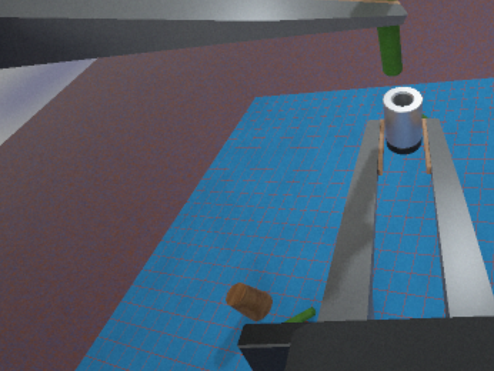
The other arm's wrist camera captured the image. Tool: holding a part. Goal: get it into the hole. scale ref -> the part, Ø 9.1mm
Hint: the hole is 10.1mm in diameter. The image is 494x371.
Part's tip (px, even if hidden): (392, 70)
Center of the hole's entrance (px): (402, 98)
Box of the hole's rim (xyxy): [392, 92, 412, 105]
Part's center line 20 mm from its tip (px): (389, 37)
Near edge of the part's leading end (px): (393, 76)
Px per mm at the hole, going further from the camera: 1.3
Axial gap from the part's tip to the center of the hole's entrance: 18.6 mm
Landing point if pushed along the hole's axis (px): (394, 101)
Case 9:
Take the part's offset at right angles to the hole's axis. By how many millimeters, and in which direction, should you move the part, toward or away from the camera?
2.0 mm away from the camera
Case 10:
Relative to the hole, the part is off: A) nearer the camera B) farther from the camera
A
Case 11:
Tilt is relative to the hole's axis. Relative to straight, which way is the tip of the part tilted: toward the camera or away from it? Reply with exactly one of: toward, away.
away
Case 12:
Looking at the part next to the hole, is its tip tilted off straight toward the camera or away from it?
Its tip is tilted off away from the camera.
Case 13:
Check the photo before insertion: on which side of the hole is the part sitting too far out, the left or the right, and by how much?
The left, 4.2 mm
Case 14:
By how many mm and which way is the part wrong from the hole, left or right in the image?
4.2 mm left
